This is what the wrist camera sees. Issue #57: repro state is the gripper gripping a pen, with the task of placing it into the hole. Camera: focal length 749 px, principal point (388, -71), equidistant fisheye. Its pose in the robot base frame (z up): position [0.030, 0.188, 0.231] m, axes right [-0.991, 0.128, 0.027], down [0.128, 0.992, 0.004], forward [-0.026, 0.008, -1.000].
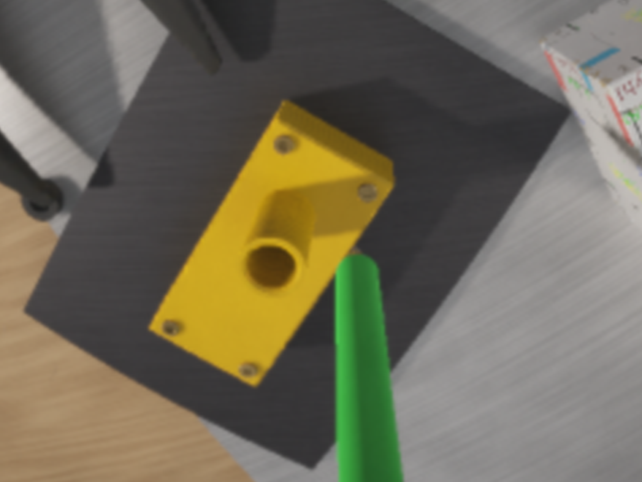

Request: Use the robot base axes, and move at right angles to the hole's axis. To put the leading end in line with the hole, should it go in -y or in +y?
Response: +y
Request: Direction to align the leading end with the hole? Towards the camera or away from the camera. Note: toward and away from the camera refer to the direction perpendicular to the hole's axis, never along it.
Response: away
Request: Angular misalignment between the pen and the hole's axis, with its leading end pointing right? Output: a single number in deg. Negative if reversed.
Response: -2.3
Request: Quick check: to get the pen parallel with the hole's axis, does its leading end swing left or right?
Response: right
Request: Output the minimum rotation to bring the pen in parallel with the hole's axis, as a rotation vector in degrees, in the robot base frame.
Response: [1, 2, 0]
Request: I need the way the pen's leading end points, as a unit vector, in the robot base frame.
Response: [0.04, -0.02, -1.00]
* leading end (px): (355, 249)
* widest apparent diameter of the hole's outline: 51 px
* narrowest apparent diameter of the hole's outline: 43 px
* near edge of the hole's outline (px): (274, 246)
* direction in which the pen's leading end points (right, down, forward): [-0.07, -0.02, 1.00]
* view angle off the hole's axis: 27.3°
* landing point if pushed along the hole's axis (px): (356, 215)
